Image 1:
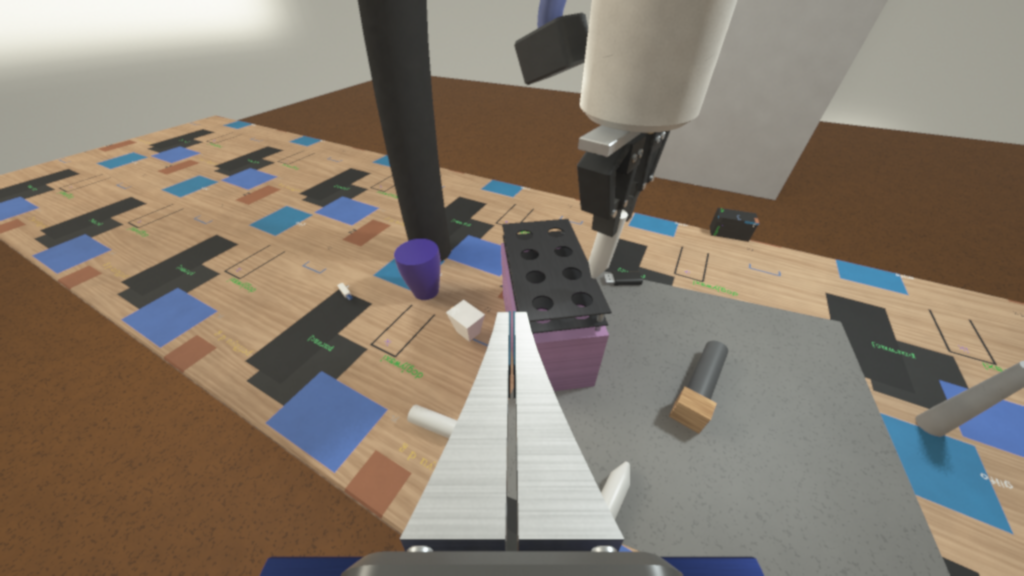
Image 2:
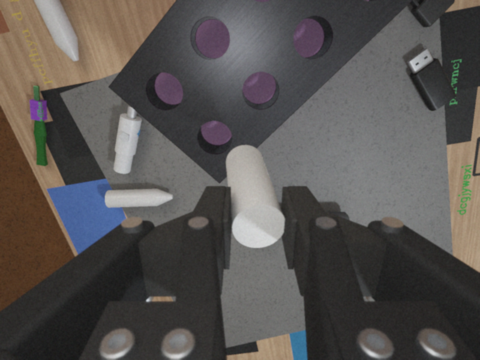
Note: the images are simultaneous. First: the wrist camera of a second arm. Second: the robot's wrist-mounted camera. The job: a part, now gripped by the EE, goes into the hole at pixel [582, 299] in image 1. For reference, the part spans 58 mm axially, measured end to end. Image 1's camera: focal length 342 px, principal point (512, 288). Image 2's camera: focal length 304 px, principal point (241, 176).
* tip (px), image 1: (594, 277)
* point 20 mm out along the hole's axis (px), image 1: (585, 280)
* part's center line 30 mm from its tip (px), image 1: (604, 246)
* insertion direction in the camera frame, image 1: [0.01, 0.73, 0.68]
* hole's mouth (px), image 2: (214, 138)
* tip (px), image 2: (241, 149)
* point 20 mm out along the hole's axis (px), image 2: (211, 150)
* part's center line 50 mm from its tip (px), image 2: (255, 210)
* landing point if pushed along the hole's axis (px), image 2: (241, 140)
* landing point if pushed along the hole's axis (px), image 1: (591, 290)
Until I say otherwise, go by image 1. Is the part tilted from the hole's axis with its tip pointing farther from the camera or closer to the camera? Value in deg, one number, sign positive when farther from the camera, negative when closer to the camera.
-3
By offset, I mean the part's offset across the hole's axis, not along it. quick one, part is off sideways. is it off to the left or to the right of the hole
to the right
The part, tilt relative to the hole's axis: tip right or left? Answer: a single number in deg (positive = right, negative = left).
-6
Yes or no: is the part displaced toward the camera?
No
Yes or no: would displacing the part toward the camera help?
Yes
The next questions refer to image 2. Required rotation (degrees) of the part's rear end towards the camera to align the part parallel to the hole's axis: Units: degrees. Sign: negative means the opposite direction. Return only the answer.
4
